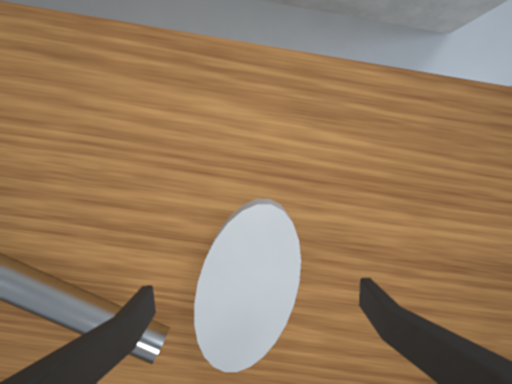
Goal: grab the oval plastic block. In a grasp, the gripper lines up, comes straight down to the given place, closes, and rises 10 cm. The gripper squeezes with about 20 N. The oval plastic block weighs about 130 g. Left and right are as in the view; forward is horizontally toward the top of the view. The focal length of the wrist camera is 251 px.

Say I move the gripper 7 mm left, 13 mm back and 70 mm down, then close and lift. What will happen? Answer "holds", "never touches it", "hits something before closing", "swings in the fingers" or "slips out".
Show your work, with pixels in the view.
Open fingertips: [182, 259] and [309, 255]
Their height above the table: 8 mm
Way in: clear.
The fingers overlap it by 11 mm from their tips.
Width at the pads: 69 mm
Once gripped, the pads press on it about 10° from head-on.
Weight: about 130 g
Center of mass: [246, 286], 23 mm horizontally from the middle of where it's gripped
The pads can hold that.
Answer: holds

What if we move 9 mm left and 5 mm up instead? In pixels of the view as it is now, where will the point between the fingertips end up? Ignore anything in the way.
[238, 303]

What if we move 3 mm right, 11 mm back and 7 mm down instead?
[263, 308]
